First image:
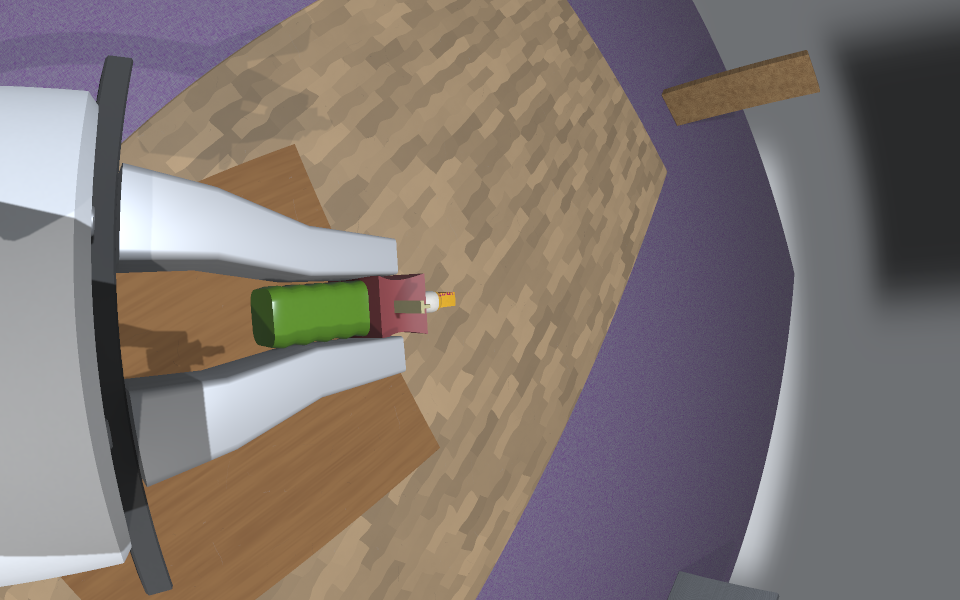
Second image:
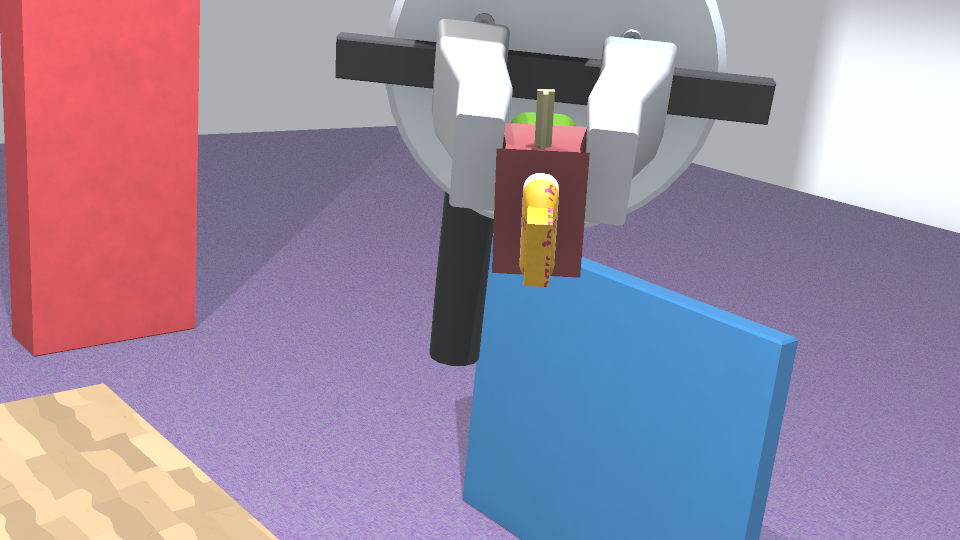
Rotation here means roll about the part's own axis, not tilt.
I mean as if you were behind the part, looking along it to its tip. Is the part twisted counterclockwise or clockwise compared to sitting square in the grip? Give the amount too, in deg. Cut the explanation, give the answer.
3 degrees clockwise
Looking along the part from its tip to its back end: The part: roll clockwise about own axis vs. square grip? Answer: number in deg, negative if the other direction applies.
-3
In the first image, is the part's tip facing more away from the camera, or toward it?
away
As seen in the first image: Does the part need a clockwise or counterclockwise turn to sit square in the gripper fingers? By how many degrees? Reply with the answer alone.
3 degrees counterclockwise
